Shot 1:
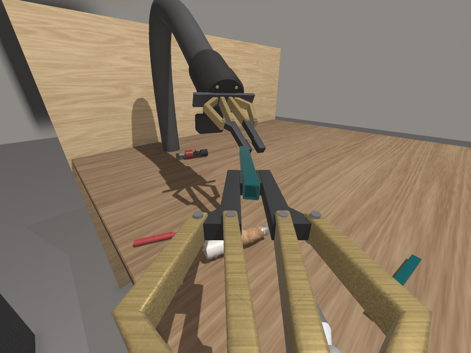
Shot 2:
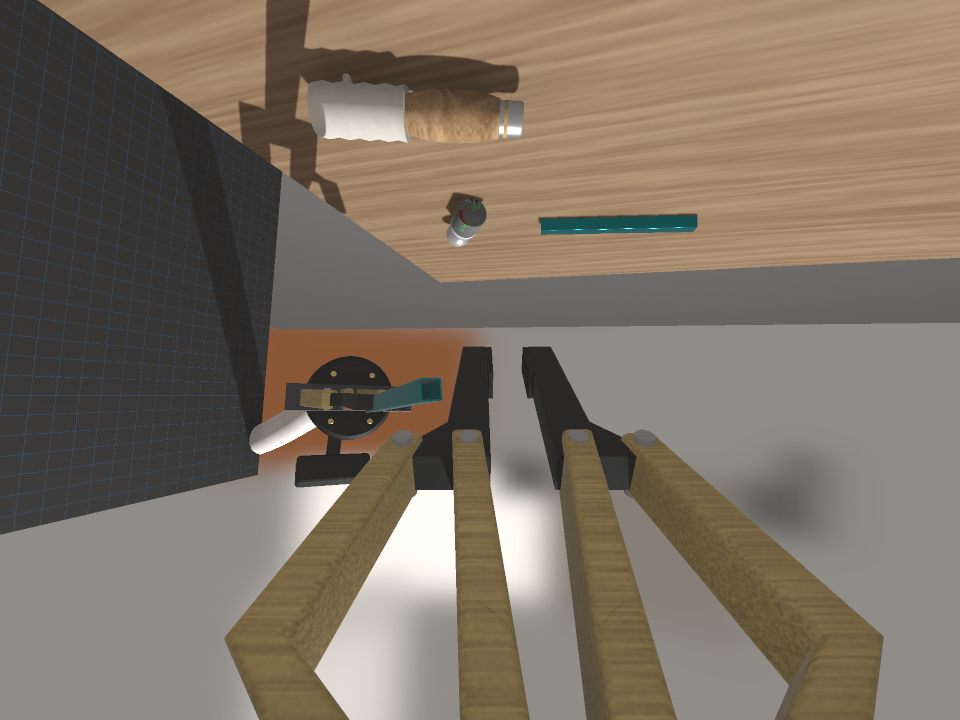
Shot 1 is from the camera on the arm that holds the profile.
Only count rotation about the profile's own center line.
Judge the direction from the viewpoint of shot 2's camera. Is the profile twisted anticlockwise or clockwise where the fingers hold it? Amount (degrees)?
5° anticlockwise

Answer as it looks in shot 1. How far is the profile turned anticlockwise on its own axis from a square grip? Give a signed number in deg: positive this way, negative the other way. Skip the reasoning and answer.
-5
